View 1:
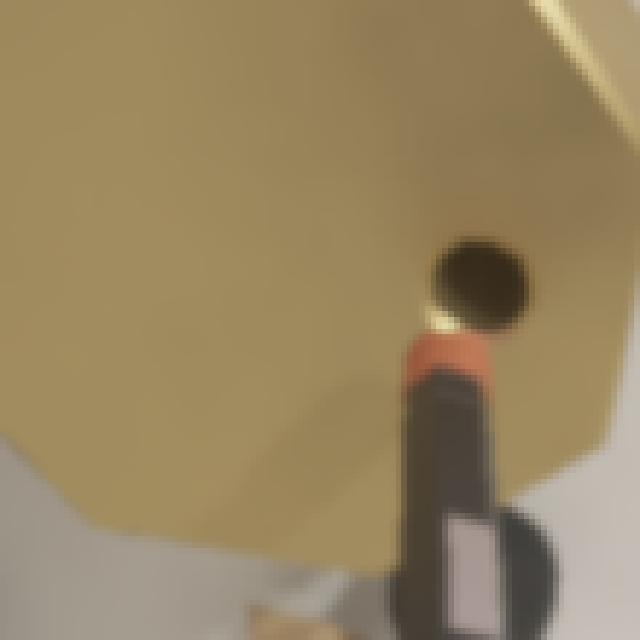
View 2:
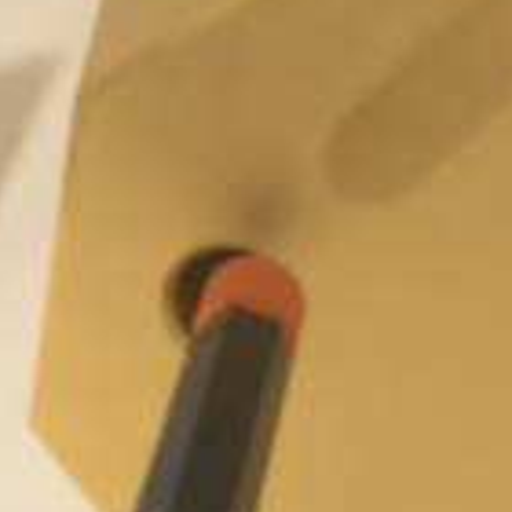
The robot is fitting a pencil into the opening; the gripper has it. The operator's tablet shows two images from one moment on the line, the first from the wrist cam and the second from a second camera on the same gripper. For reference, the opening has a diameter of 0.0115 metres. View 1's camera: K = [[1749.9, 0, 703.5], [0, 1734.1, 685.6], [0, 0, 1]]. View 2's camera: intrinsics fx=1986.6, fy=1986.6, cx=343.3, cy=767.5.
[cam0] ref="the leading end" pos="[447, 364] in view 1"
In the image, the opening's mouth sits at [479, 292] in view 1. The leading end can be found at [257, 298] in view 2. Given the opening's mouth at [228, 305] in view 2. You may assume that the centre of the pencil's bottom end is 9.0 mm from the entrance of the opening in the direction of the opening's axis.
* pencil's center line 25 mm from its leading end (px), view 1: [449, 464]
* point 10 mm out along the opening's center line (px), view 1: [471, 330]
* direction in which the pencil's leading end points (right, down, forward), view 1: [-0.13, -0.55, 0.82]
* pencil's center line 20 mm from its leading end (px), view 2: [227, 403]
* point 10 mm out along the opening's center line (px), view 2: [225, 348]
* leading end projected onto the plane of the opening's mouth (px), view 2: [259, 261]
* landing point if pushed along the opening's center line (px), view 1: [454, 330]
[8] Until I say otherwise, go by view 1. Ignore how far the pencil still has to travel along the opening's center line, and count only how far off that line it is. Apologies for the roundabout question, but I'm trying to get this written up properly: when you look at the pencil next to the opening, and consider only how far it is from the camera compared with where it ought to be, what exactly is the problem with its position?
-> It's too far from the camera
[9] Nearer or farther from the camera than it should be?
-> farther
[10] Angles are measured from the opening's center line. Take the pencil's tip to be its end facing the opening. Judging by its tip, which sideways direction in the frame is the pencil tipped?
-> Left
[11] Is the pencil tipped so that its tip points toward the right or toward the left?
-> Its tip points toward the left.
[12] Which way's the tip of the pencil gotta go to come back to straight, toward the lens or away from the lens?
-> Toward
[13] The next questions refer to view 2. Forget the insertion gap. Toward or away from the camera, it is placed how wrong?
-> Too much toward the camera
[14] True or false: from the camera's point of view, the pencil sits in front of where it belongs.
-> True
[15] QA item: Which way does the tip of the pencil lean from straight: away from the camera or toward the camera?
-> The tip leans 4° toward the camera.
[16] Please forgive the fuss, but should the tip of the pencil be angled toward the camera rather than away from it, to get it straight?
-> No
